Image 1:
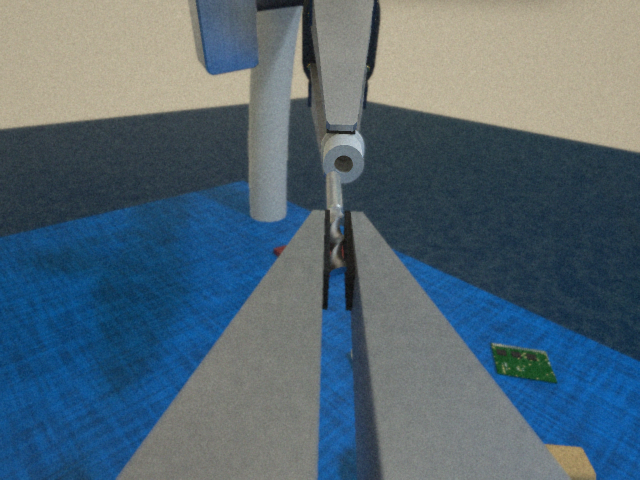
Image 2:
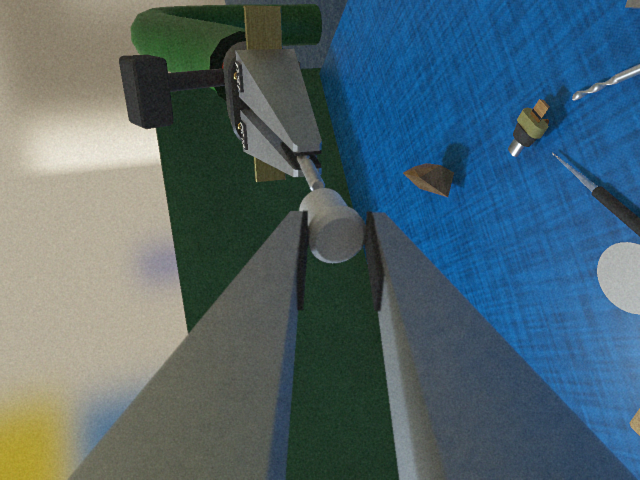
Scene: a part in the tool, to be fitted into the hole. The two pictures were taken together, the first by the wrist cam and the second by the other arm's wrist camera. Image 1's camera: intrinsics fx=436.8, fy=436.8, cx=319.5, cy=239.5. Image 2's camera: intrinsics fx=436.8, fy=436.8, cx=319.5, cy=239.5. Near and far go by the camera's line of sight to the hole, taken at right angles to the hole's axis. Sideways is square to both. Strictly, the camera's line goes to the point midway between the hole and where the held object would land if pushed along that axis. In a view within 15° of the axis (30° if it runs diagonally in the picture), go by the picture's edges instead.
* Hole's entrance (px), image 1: [343, 164]
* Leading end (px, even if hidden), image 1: [332, 177]
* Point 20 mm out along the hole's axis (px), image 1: [344, 183]
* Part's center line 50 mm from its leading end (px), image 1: [337, 248]
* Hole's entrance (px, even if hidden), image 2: [321, 209]
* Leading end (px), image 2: [317, 186]
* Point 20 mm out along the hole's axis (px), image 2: [309, 188]
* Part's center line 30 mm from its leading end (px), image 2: [305, 162]
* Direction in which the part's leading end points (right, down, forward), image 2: [0.19, 0.47, -0.86]
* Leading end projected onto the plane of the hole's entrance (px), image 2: [325, 198]
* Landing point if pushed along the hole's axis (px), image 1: [332, 167]
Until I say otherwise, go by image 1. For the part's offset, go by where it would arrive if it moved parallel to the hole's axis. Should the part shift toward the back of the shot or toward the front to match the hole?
Toward the front
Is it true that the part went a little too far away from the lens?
Yes
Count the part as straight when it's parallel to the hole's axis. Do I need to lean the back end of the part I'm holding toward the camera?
Yes.
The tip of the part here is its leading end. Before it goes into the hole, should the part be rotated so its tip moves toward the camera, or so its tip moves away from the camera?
It should be rotated so its tip moves away from the camera.
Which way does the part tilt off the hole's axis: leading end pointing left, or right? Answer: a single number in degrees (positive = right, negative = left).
-1.3
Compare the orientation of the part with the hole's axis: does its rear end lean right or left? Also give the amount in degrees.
Right, 1.3°
